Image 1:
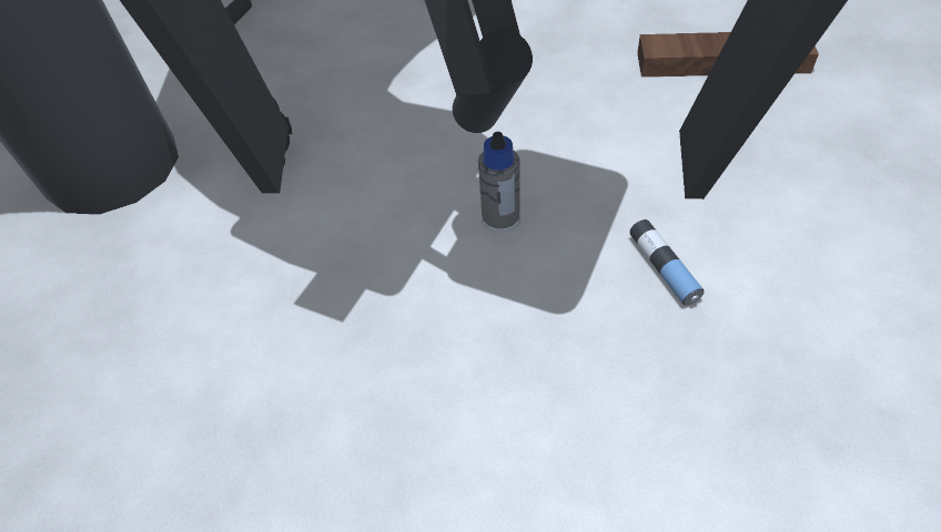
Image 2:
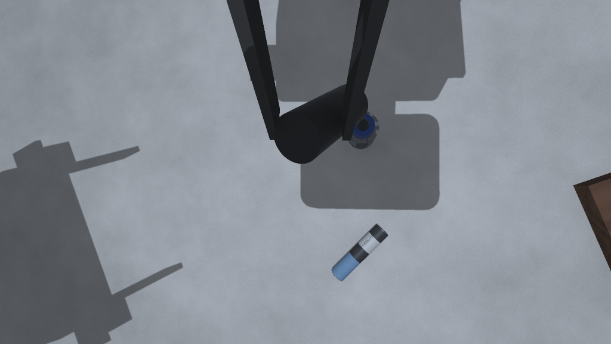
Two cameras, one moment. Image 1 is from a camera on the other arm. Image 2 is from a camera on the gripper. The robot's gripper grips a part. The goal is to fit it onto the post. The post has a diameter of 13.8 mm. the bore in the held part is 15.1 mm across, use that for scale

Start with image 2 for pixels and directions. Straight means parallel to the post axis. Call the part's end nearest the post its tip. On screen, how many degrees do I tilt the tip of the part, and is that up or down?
25°, down

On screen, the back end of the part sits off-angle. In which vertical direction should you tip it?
Up

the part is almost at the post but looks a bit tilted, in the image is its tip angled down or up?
its tip is angled up.

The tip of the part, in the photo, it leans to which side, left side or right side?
right

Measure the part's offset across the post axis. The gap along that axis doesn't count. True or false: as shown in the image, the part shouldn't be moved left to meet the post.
True

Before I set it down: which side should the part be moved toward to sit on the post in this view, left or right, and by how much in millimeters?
Right, 7.2 millimeters

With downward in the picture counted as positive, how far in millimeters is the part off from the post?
-6.1 mm
